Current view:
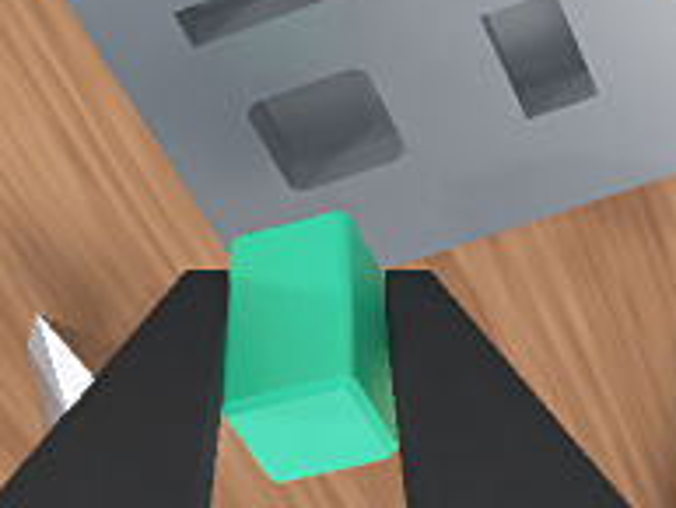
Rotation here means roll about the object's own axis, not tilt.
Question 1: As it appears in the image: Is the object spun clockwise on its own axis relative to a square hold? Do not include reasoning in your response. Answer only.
no

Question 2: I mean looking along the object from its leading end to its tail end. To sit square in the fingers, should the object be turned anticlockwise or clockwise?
anticlockwise

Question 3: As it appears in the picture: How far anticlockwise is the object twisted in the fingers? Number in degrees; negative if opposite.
22
